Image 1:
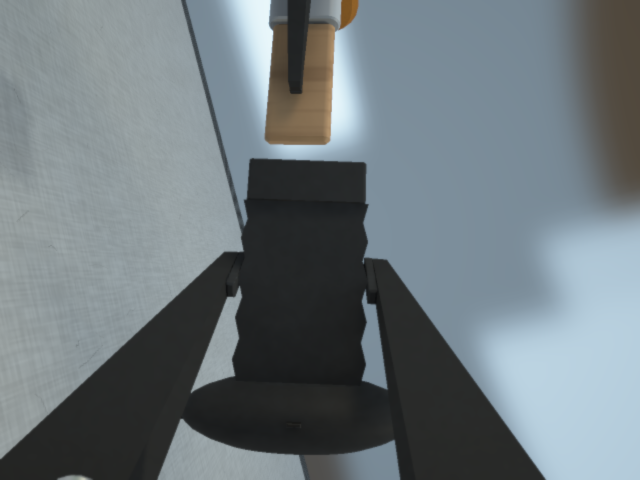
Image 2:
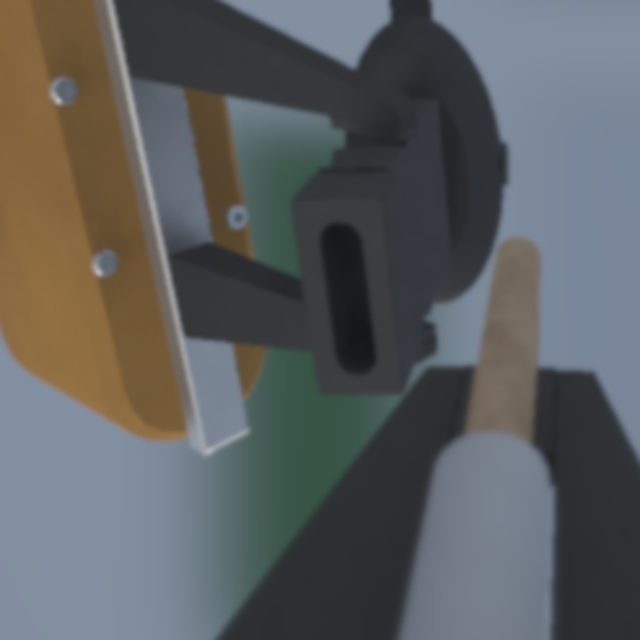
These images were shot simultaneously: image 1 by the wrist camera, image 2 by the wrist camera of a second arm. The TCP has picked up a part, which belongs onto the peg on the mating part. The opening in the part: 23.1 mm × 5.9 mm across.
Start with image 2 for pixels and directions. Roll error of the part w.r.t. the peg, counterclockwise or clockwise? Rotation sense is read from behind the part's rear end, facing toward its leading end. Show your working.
Across its leading end, its midline runs from [303, 301] to [394, 300]
Matched to the peg, that would run from [303, 298] to [394, 303]
So it's rolled about 4° clockwise
Answer: clockwise
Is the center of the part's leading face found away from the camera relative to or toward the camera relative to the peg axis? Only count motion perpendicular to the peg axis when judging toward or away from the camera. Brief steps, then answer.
Image 2: leading end at [348, 301], peg at [518, 321]
Image 1: leading end at [308, 168], peg at [297, 143]
Let g be the gap along the axis, d the offset away from image 2's camera, and s the offset to the right in image 2
s ≈ -21.3 mm
In image 2 it looks 0.2 mm out along the axis: 0.43 g - 0.88 d - 0.17 s = 0.2
In image 1 it looks 6.4 mm out along the axis: 0.9 g - 0.18 d + 0.4 s = 6.4
Solving: g = 19.2 mm, d = 13.3 mm
Answer: away
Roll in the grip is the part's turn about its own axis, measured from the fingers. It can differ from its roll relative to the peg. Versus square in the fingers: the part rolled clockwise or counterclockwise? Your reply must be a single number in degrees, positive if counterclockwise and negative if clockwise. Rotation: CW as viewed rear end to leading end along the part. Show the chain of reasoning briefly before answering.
Across its leading end, its midline runs from [303, 301] to [394, 300]
Square in the fingers, that would run from [303, 301] to [394, 300]
So it's rolled about 0°
Answer: 0
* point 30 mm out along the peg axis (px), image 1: [291, 229]
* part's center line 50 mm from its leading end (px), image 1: [299, 361]
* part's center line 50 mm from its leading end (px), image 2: [413, 186]
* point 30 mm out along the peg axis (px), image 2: [527, 230]
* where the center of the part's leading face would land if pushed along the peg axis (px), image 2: [319, 367]
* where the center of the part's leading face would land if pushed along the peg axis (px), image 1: [312, 103]
